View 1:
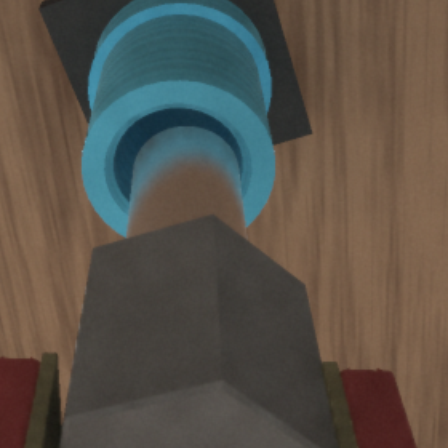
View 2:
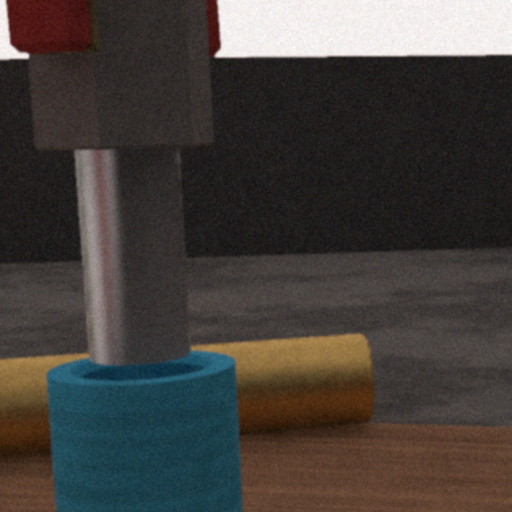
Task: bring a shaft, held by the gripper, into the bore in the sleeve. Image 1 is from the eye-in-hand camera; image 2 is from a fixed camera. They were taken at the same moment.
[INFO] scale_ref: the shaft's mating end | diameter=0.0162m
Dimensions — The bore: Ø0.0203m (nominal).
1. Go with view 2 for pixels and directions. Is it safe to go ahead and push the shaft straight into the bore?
Yes. It's lined up and straight, so guide it straight in.
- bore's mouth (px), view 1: [177, 171]
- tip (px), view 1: [185, 174]
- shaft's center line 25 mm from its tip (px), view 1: [186, 267]
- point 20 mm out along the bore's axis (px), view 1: [176, 240]
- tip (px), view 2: [140, 355]
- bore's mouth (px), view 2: [142, 366]
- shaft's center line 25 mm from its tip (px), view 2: [131, 205]
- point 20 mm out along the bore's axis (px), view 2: [135, 247]
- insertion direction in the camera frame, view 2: [0.02, 0.99, 0.14]
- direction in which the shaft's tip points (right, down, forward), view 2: [0.02, 0.99, 0.14]
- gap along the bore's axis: 2 mm
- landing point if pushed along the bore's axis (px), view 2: [141, 368]
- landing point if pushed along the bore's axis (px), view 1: [185, 167]
